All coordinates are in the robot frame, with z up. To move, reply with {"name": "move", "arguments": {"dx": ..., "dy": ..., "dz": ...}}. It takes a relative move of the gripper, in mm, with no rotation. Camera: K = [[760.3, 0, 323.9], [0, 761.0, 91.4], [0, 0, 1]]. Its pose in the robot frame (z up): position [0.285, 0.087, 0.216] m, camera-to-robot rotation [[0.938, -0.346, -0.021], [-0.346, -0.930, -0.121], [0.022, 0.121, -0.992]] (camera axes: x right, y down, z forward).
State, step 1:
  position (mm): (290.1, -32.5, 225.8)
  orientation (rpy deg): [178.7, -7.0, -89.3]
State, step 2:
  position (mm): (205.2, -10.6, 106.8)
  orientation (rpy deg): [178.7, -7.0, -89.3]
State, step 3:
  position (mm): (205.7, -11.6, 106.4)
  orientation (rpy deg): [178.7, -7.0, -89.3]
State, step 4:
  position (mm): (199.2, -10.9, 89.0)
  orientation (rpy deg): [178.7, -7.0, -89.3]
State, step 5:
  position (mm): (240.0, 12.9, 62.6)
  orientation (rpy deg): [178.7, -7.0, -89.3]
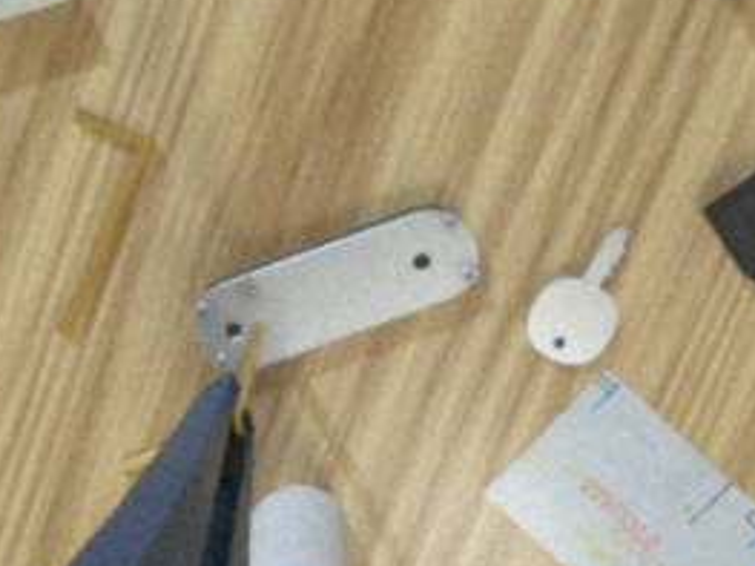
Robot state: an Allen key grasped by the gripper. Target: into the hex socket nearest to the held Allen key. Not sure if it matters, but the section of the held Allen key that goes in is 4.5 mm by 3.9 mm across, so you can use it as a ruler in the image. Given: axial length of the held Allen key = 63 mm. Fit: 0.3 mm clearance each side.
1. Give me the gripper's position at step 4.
(199.2, -10.9, 89.0)

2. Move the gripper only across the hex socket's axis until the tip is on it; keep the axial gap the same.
{"name": "move", "arguments": {"dx": -8.7, "dy": -1.2, "dz": 0.0}}

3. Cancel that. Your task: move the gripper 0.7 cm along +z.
{"name": "move", "arguments": {"dx": 0.0, "dy": 0.0, "dz": 7.0}}
